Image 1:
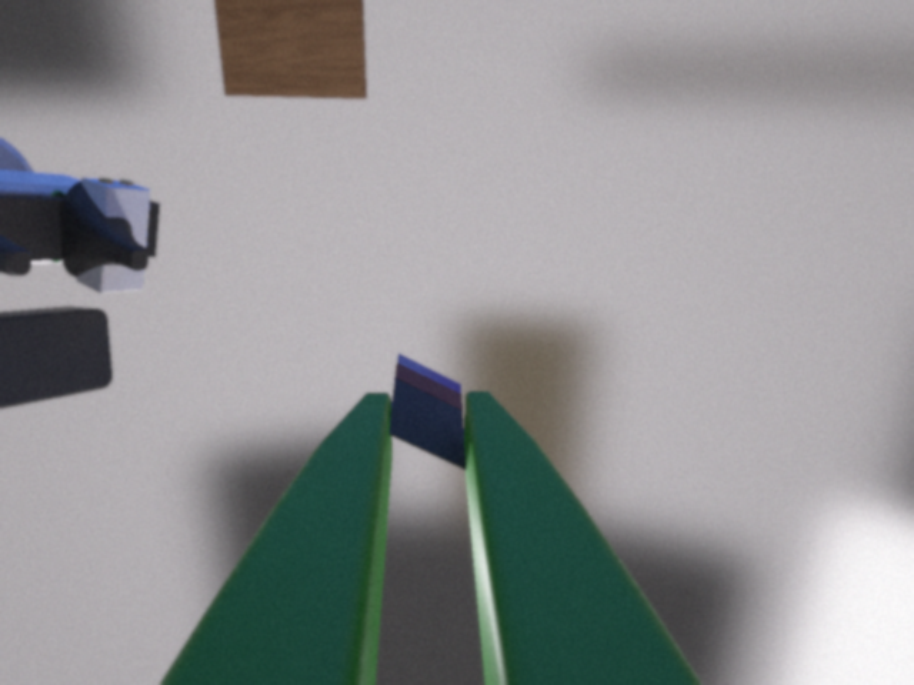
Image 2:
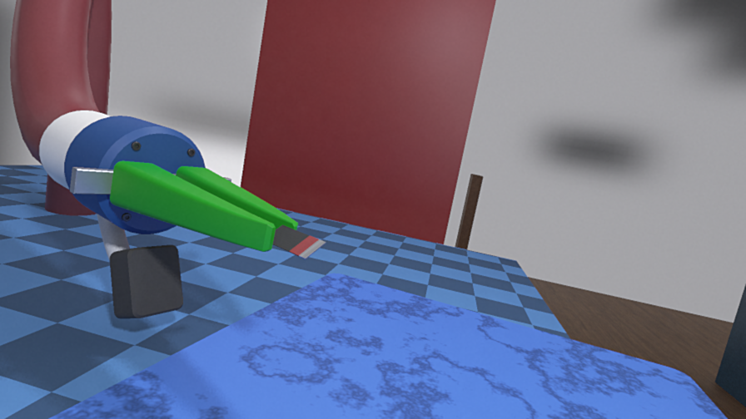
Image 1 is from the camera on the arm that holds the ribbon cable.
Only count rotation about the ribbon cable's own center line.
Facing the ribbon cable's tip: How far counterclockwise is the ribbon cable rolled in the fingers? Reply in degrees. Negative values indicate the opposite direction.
+29
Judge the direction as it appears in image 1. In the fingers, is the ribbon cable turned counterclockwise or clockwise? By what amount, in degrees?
29 deg clockwise
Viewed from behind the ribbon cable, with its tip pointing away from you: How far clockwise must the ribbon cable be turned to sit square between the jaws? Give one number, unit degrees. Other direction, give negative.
-29
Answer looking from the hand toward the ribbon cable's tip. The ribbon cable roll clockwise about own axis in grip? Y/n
Yes
